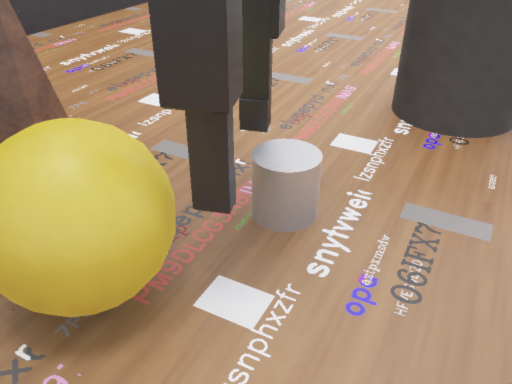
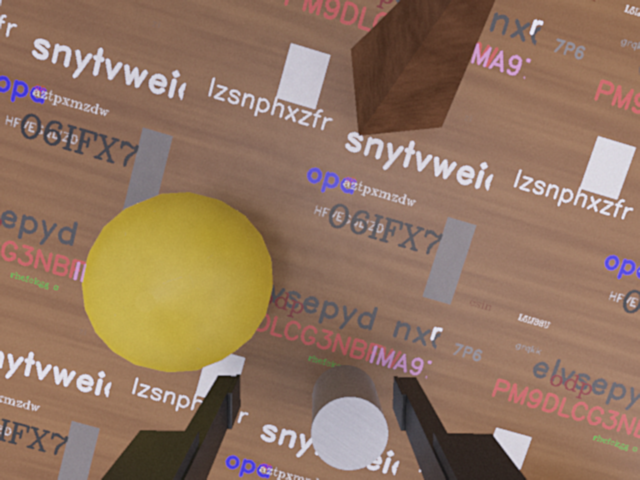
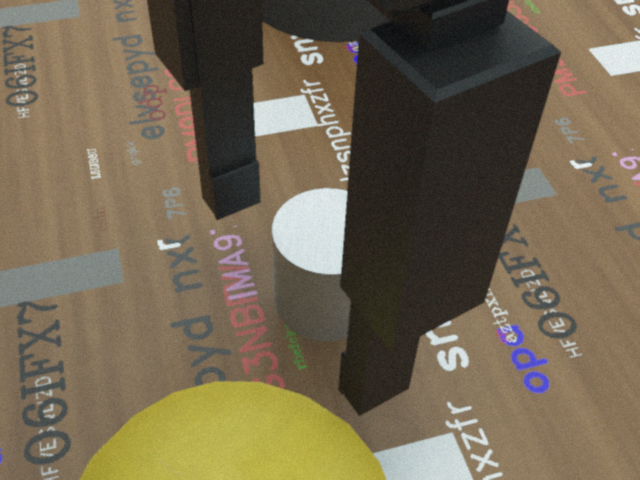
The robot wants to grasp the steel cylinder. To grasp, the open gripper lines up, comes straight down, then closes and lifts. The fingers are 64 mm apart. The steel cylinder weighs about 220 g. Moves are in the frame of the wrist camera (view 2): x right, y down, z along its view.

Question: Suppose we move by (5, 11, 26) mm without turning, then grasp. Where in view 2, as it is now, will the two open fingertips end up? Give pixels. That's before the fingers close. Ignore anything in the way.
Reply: (262, 391) and (392, 393)

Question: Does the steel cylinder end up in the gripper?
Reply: Yes

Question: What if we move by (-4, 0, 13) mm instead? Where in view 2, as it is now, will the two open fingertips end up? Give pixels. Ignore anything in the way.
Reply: (238, 379) and (379, 380)

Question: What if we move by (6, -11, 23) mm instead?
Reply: (262, 348) and (395, 350)
